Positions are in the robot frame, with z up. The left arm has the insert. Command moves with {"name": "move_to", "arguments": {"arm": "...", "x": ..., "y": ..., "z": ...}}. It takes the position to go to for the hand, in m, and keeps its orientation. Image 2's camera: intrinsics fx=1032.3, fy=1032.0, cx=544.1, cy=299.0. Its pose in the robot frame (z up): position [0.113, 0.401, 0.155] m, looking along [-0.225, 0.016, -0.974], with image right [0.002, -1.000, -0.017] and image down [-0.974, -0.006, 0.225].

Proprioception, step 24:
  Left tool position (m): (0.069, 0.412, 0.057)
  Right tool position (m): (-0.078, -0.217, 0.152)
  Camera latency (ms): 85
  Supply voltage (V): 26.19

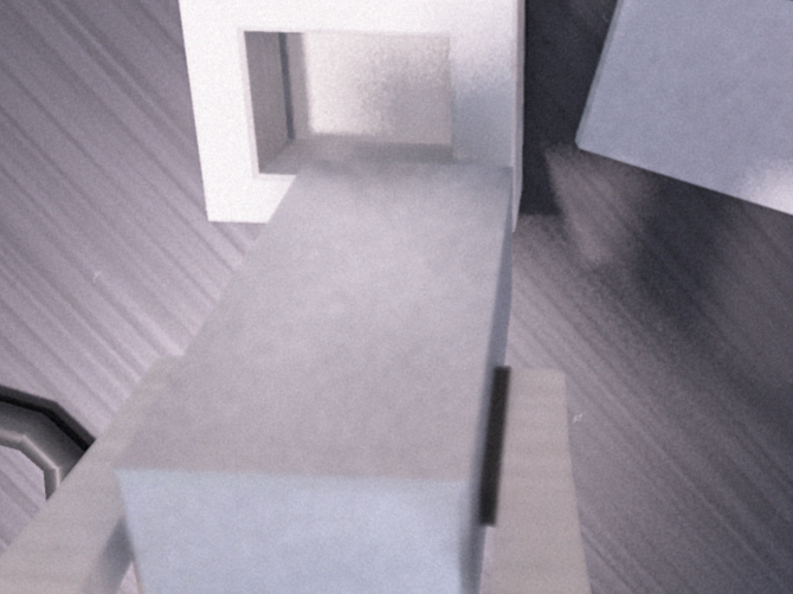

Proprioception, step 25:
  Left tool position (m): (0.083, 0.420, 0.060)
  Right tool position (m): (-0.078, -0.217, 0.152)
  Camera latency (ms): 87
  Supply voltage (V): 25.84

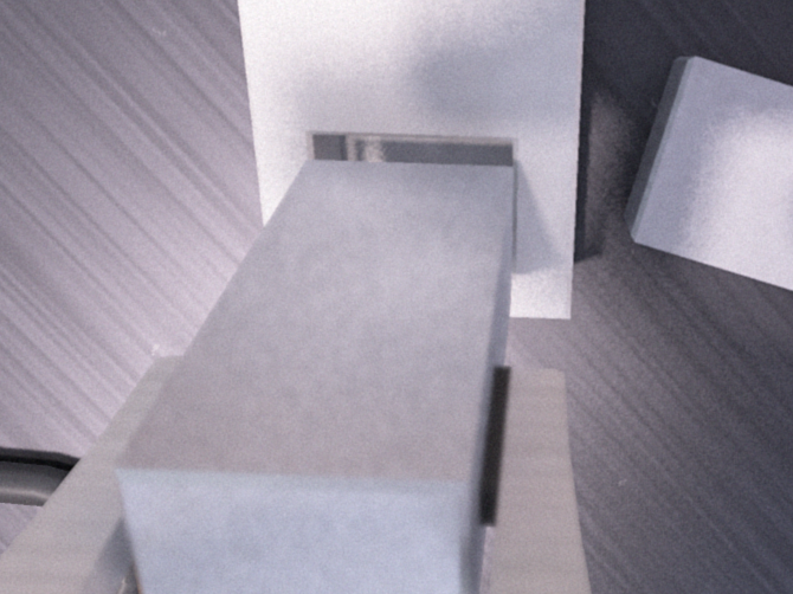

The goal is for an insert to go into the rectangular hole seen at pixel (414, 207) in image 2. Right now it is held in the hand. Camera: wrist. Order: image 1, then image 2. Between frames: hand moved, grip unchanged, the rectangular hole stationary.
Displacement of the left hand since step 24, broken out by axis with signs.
(0.014, 0.008, 0.003)
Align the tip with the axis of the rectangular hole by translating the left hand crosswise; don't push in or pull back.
{"name": "move_to", "arguments": {"arm": "left", "x": 0.084, "y": 0.421, "z": 0.060}}
